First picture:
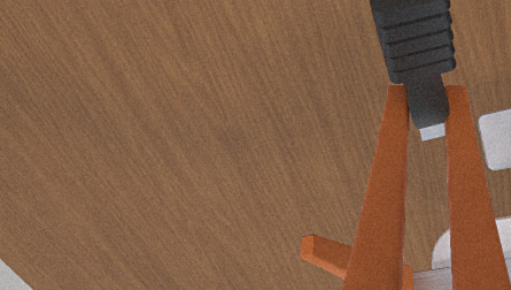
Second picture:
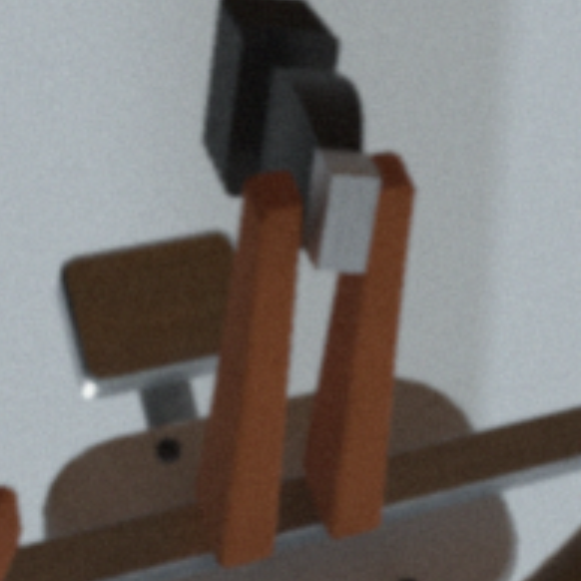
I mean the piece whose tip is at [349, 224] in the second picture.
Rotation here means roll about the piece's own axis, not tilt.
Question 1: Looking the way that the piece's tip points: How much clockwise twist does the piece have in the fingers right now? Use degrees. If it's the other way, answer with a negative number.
-13
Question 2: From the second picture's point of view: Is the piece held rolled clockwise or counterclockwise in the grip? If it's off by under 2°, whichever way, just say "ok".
clockwise
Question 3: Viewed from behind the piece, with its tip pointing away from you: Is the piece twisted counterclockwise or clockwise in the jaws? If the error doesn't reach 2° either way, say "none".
counterclockwise
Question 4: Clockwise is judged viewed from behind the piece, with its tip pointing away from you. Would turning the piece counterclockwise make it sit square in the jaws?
no
